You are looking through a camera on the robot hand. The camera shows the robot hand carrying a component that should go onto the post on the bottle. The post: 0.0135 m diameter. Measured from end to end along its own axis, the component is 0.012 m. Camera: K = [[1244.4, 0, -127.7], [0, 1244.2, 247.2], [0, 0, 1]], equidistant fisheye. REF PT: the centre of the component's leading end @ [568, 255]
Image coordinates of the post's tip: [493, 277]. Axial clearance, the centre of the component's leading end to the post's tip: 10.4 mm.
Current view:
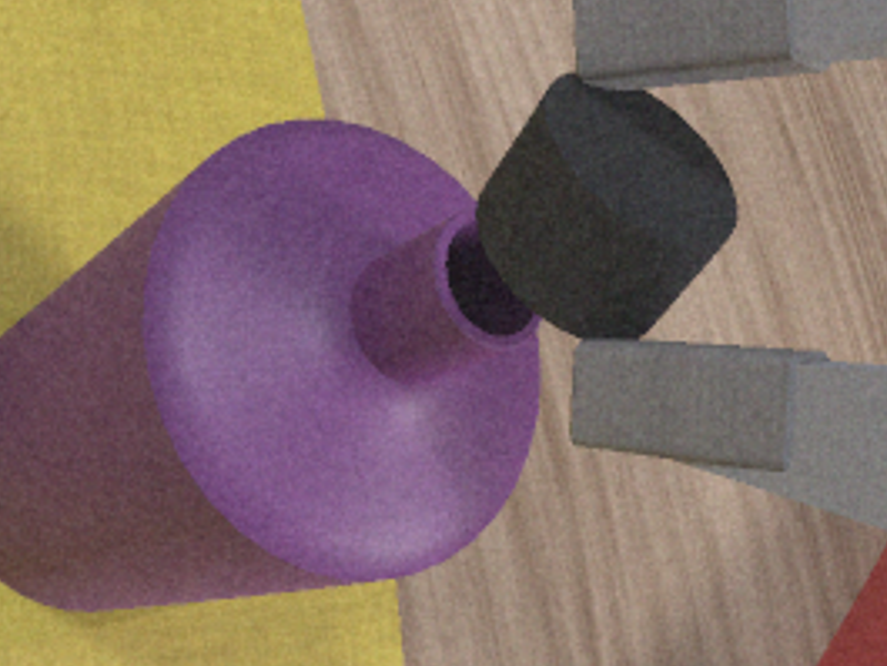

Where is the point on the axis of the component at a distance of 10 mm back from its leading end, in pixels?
[630, 174]
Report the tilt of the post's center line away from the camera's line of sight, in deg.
42°
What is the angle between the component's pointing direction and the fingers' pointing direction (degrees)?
42°
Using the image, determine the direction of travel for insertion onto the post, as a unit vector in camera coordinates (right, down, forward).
[-0.18, 0.30, 0.94]
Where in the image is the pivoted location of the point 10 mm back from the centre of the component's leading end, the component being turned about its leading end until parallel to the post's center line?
[647, 216]
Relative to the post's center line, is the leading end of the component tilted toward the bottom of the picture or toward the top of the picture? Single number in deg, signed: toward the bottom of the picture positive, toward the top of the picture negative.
21
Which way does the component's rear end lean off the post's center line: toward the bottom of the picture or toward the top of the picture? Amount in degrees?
up, 21°
